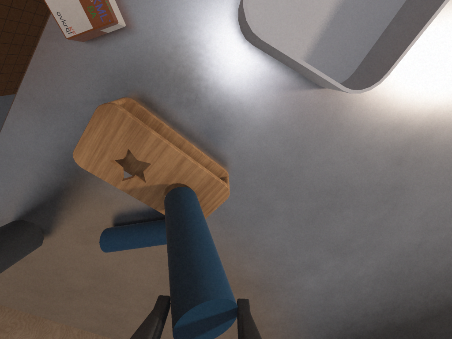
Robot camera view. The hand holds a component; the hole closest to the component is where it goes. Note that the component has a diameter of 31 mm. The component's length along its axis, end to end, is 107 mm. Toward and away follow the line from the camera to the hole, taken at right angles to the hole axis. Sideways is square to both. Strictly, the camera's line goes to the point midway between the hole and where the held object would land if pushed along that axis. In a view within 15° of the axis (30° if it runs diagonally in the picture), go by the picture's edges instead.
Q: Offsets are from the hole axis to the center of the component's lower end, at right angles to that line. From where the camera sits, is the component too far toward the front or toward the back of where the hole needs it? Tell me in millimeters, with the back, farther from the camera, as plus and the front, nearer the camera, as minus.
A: -6.3 mm
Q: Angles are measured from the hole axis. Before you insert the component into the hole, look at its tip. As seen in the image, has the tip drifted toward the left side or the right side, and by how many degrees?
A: The left side, 15 degrees
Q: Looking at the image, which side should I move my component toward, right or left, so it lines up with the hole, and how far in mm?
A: Left, 3.6 mm
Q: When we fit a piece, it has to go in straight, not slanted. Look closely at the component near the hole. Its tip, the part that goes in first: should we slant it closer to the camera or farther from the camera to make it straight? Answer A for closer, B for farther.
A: A
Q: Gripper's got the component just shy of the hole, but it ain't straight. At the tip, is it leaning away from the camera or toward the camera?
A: Away
